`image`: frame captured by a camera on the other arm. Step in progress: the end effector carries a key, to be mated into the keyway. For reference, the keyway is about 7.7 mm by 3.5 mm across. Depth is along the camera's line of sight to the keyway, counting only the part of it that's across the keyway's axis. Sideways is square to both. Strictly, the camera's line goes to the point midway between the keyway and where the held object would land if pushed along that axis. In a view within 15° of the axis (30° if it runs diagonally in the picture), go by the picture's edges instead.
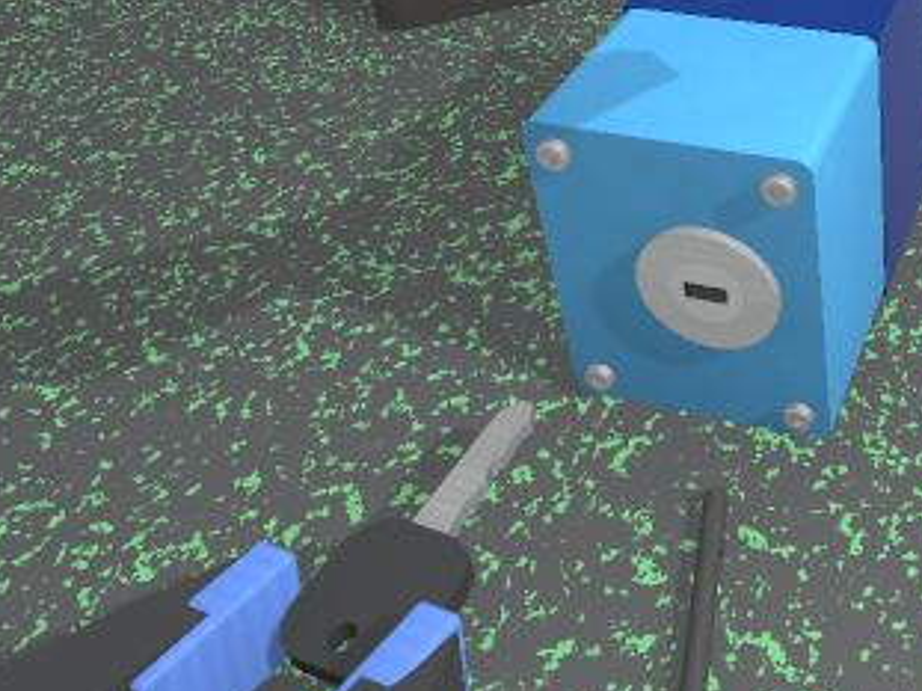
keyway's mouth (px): (705,293)
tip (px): (529,407)
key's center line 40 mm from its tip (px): (354,633)
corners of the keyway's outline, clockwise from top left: (682,281), (726,289), (728,304), (685,297)
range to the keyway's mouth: 19.3 cm
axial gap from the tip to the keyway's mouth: 12.9 mm
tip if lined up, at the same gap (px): (672,352)
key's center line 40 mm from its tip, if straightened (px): (376,636)
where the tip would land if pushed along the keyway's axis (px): (567,349)
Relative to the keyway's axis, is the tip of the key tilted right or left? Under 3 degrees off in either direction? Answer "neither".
right
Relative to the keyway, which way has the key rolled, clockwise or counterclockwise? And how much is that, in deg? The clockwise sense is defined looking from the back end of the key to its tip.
counterclockwise, 2 degrees
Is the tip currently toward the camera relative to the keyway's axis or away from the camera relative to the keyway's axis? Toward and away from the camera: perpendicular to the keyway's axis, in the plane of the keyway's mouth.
away
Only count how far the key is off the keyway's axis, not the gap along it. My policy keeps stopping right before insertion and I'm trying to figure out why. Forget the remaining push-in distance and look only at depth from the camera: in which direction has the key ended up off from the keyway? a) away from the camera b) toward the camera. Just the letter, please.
a
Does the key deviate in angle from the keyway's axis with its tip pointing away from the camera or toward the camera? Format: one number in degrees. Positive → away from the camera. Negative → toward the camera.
-5
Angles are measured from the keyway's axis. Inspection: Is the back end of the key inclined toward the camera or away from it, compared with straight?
The back end is inclined 5° away from the camera.
